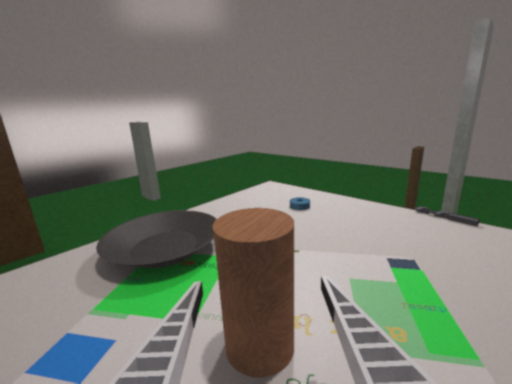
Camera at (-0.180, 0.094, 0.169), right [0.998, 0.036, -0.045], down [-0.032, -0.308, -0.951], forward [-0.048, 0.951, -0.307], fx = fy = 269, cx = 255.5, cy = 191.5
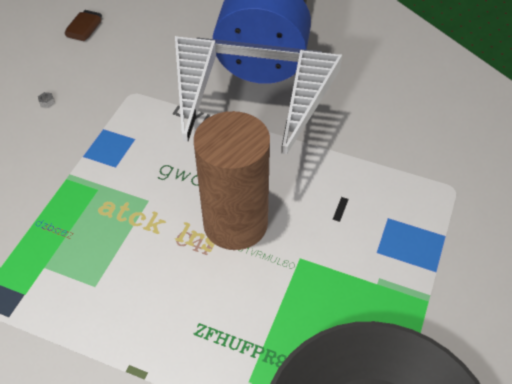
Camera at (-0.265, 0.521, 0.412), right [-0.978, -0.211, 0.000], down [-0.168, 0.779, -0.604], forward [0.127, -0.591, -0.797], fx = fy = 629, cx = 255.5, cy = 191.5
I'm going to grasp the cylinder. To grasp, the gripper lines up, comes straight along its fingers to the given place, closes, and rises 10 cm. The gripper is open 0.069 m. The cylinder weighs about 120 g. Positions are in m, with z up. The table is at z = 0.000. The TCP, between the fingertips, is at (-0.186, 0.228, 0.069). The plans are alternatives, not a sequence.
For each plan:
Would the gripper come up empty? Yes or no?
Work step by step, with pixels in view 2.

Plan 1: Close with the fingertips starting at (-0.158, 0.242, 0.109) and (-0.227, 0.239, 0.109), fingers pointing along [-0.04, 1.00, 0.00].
Open fingertips: (186, 112) and (289, 125)
Their height above the table: 0.109 m
Way in: clear.
Between the pads: nothing. They close 0.006 m to the side of it.
Answer: Yes

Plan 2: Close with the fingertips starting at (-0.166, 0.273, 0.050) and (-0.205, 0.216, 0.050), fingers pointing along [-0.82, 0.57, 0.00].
Open fingertips: (192, 203) and (263, 153)
Their height above the table: 0.050 m
Way in: clear.
The fingers overlap it by 0.019 m from their tips.
Width at the pads: 0.048 m
Once gripped, the pads press on it about 20° from head-on.
Weight: about 120 g
Center of mass: (233, 184)
The pads can hold that.
Answer: No

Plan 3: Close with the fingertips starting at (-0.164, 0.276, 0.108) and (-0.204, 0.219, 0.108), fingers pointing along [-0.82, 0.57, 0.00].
Open fingertips: (182, 153) and (261, 100)
Their height above the table: 0.108 m
Way in: clear.
Between the pads: nothing. They close 0.004 m to the side of it.
Answer: Yes
